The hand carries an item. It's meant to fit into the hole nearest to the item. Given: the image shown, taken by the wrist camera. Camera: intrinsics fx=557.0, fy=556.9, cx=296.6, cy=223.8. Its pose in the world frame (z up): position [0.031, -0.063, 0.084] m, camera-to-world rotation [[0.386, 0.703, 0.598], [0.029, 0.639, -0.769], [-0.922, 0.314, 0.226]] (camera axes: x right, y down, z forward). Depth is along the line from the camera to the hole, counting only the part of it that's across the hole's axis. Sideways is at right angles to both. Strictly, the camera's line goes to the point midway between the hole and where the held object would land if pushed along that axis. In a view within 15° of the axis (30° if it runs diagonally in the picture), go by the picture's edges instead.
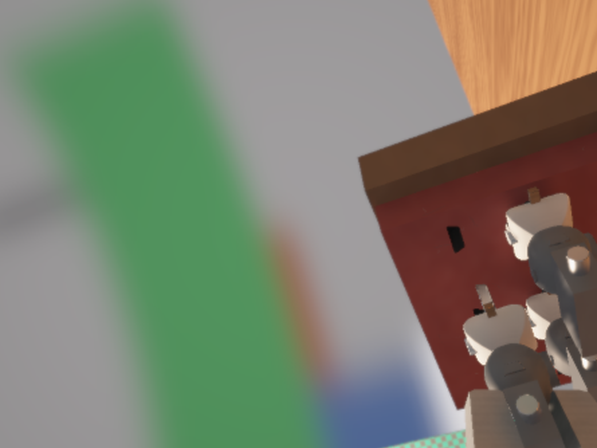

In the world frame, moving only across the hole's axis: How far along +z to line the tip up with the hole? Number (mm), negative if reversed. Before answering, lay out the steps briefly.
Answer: Move right ≈ -1.5 mm, along [-0.05, 0.00, -1.00]
Move to the far side ≈ -9.5 mm, along [1.00, 0.00, -0.05]
z: -1.5 × -1.0 + -9.5 × -0.05 = 2.0 mm
Final answer: 2.0

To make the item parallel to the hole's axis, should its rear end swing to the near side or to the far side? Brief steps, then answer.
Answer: Tip at (483, 292)
30 mm back along its center line: (528, 404)
If it were straight, that would be at (525, 400)
The difference has a component of 5.7 px to the far side
At about 2.59 px/mm, that's 5.7 / 2.59 = 2.2 mm
Its rear end leans asin(2.2 / 30) = 4° that way, so its tip points to the near side
Final answer: near side

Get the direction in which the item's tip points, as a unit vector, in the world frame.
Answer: [-0.07, -1.00, 0.01]

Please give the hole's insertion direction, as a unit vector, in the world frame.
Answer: [0.00, -1.00, 0.00]

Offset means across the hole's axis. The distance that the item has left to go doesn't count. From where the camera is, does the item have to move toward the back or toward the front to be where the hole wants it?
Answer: front

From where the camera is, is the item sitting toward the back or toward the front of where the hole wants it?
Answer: back
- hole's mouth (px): (456, 238)
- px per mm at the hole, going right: 4.1
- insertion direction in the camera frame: [-0.03, -0.64, 0.77]
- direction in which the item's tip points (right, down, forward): [-0.06, -0.69, 0.73]
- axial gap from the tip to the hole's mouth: 11.3 mm
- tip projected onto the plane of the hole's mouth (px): (471, 260)
